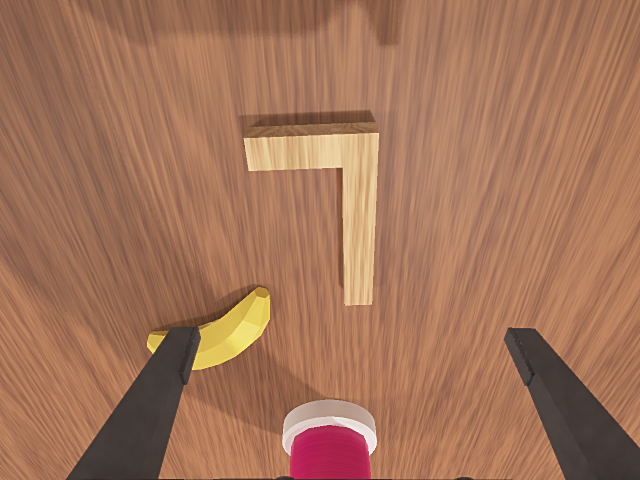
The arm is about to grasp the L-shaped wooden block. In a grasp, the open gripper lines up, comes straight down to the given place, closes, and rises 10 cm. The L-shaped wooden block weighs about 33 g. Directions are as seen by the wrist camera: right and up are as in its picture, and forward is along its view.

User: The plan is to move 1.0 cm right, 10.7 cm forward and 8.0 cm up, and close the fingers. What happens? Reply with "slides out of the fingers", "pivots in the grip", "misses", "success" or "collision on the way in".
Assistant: collision on the way in
